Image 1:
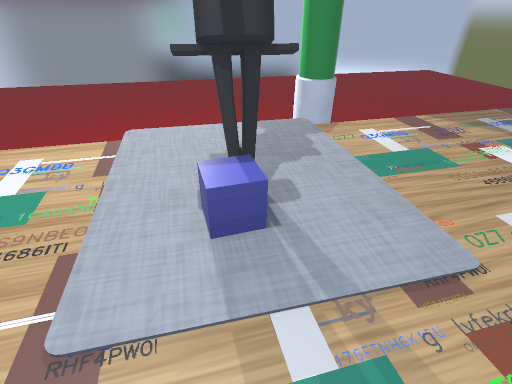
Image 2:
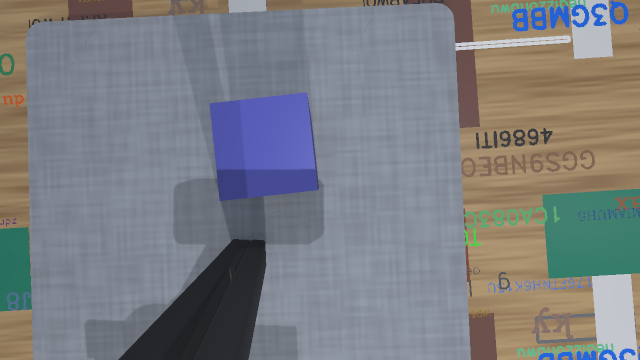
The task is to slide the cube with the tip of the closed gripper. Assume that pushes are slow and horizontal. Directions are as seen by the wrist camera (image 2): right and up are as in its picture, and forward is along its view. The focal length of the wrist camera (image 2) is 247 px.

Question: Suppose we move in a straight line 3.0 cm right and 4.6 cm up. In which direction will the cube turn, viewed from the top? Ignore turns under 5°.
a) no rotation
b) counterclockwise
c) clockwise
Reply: b
